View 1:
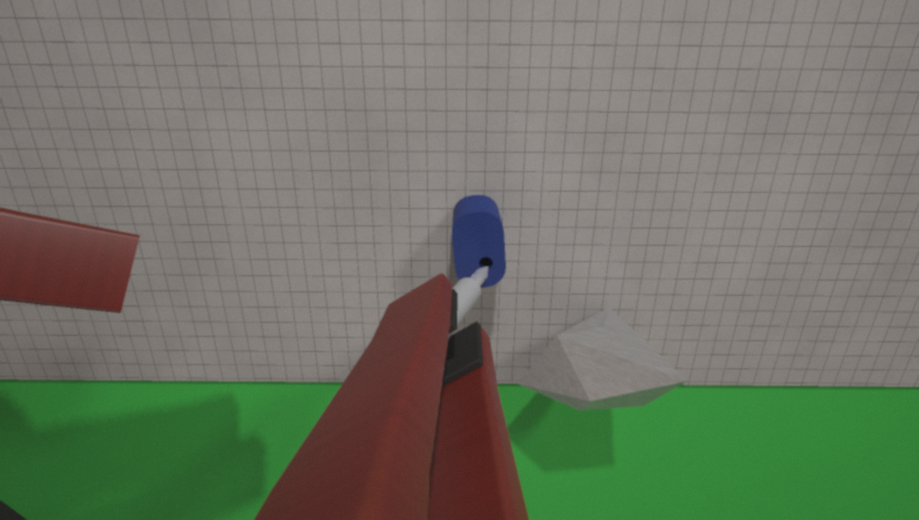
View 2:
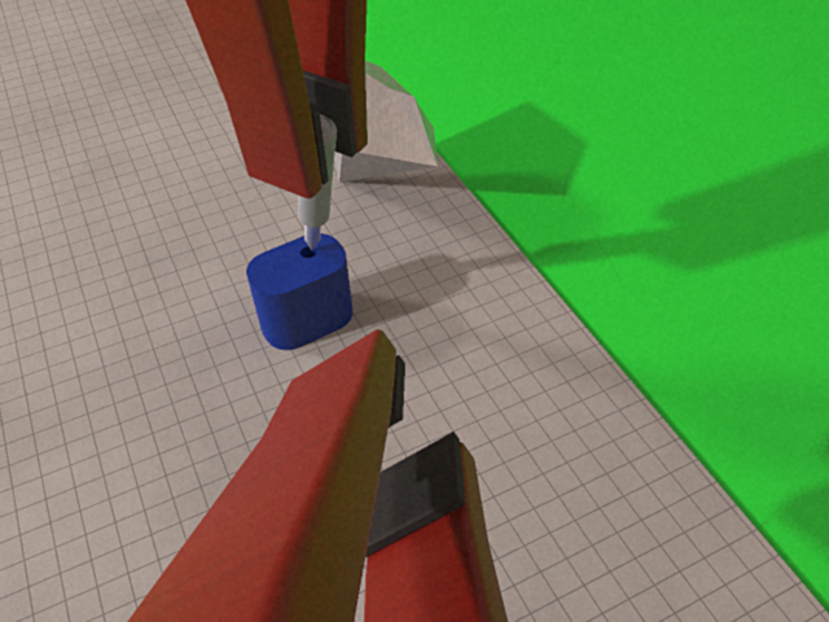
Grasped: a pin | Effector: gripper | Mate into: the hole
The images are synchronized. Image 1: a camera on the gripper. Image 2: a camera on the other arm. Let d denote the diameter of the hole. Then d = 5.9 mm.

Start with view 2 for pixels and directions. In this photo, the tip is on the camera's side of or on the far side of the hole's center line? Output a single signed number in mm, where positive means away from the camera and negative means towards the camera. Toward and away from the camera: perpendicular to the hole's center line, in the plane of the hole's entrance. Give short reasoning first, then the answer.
View 2: tip at (312, 248), hole at (308, 252)
View 1: tip at (487, 267), hole at (485, 263)
Let g be the gap along the axis, d the offset away from view 2's camera, and s the offset to the right in view 2
s ≈ 1.3 mm
In view 2 it looks 0.9 mm out along the axis: 0.73 g + 0.68 d = 0.9
In view 1 it looks 0.4 mm across the axis (right is positive): 0.92 d - 0.38 s = 0.4
Solving: g = 0.3 mm, d = 1.0 mm
=> 1.0
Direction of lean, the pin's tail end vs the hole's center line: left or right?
Right
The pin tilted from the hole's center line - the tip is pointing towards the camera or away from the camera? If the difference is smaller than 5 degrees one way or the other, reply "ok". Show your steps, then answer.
Tip at (312, 248)
30 mm back along its center line: (314, 201)
If it were straight, that would be at (300, 177)
The difference has a component of 21.1 px towards the camera
At about 2.1 px/mm, that's 21.1 / 2.1 = 10.0 mm
Its tail end leans asin(10.0 / 30) = 19° that way, so its tip points away from the camera
=> Away
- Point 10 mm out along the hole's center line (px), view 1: (487, 273)
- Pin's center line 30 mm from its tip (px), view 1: (462, 297)
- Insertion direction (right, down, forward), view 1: [0.01, -0.37, 0.93]
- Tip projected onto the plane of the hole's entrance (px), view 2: (312, 249)
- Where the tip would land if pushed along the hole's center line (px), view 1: (487, 266)
